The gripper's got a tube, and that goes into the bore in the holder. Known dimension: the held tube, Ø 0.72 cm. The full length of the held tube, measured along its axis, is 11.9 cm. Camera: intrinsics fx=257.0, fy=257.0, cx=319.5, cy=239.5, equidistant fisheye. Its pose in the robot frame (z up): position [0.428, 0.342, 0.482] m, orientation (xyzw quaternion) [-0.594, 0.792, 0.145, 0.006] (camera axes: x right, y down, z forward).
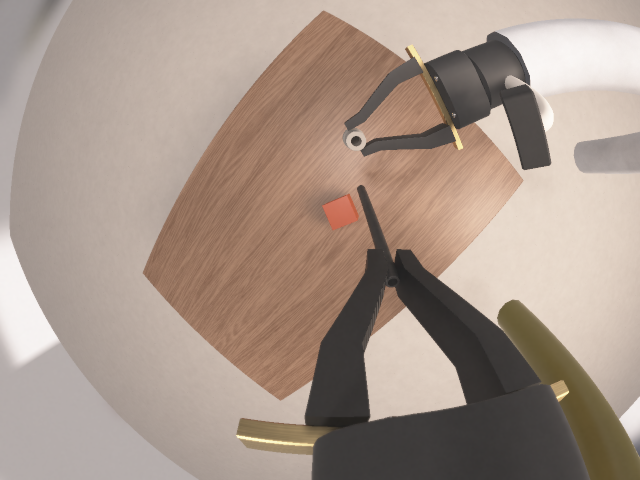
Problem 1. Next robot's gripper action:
Tilt the tube's rear end 3.8 deg up in the image, pivoting on its tip. Move the tube 5.2 mm left and 40.4 mm up in the image. Then slide it straight in.

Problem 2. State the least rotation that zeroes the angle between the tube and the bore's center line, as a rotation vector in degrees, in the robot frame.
[0, 4, 0]

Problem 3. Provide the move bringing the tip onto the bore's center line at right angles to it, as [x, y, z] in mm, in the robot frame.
[38.1, -8.6, 11.3]

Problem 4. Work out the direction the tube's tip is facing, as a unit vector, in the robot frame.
[0.36, 0.05, -0.93]

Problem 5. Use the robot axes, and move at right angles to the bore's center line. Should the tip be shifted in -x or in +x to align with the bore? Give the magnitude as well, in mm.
+x, 38.1 mm
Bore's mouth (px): (356, 141)
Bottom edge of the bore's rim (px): (356, 146)
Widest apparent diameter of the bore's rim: 10 px
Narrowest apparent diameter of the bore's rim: 10 px
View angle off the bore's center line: 8.6 deg

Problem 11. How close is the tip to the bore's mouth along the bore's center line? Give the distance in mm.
Unclear from nearly end-on: about 0 to 23 mm. A look from the side would help.
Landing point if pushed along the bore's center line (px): (360, 186)
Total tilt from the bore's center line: 4.0 deg
